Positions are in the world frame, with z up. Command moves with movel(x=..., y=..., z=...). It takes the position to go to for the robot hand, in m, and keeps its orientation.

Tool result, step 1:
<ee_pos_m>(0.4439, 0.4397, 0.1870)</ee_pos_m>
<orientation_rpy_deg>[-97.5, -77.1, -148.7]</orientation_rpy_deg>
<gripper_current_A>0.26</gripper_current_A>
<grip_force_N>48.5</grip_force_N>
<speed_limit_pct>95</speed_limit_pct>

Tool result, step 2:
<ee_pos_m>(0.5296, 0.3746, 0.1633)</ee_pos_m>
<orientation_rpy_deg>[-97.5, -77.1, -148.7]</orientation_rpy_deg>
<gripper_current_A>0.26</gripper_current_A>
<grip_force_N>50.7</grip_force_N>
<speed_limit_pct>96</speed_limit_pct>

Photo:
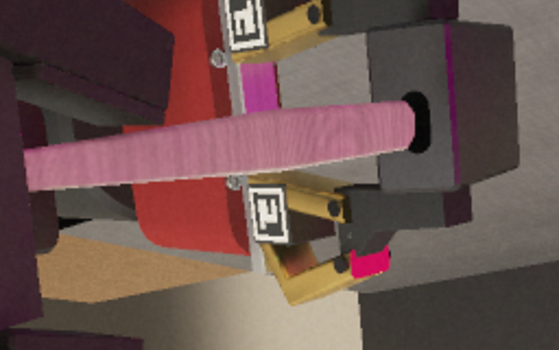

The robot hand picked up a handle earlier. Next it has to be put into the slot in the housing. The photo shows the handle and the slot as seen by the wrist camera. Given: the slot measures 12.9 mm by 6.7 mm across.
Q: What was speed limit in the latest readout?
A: 96%
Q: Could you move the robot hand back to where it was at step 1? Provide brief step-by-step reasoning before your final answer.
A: Now at (0.5296, 0.3746, 0.1633)
Move by (-0.0857, 0.0651, 0.0237)
x: 0.5296 - 0.0857 = 0.4439
y: 0.3746 + 0.0651 = 0.4397
z: 0.1633 + 0.0237 = 0.1870
So: movel(x=0.4439, y=0.4397, z=0.1870)
